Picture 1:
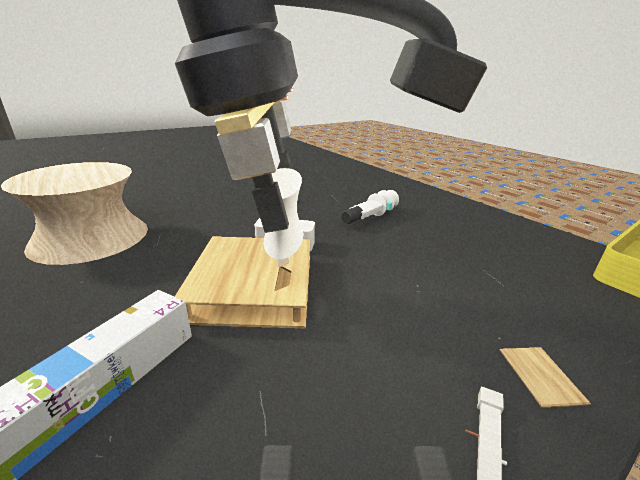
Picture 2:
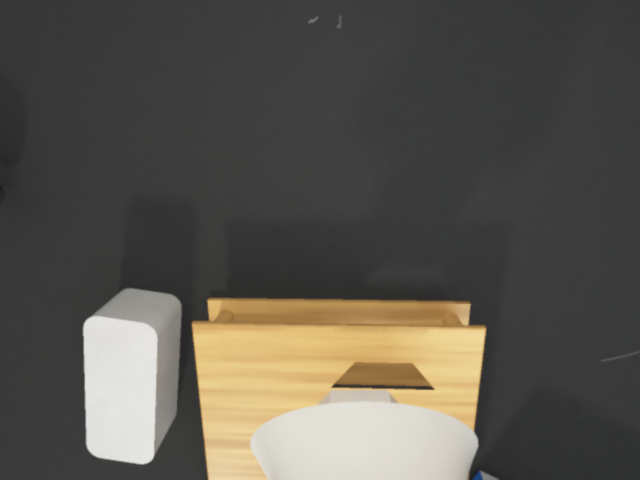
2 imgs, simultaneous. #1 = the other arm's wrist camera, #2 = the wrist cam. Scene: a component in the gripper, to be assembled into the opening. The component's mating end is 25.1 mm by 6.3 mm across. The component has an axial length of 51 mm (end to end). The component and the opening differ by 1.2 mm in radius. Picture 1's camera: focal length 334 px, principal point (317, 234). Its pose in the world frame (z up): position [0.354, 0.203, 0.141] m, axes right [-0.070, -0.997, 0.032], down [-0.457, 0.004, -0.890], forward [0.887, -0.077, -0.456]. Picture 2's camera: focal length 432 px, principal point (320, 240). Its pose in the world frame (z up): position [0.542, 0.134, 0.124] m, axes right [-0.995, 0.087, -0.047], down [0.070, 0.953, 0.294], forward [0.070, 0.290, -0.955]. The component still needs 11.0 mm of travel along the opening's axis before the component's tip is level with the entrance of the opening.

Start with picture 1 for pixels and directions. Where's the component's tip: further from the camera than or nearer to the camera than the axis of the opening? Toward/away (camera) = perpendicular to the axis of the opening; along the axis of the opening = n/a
Further
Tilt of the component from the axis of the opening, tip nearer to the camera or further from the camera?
Further
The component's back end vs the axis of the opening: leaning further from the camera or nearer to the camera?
Nearer
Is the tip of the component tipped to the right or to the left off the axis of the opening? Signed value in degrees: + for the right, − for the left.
+2
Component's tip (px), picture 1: (285, 257)
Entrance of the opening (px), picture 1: (283, 277)
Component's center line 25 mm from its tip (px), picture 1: (283, 223)
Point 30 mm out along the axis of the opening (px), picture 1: (283, 236)
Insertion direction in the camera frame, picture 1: [-0.03, 0.89, 0.46]
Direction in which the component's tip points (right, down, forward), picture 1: [0.00, 0.87, 0.48]
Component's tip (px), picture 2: (358, 399)
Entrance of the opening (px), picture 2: (383, 375)
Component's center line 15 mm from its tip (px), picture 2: (363, 443)
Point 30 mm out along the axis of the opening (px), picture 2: (395, 457)
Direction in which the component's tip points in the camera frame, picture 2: [0.01, -0.33, 0.94]
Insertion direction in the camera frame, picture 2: [0.05, -0.29, 0.95]
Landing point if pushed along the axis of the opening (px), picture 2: (357, 374)
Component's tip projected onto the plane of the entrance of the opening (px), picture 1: (285, 271)
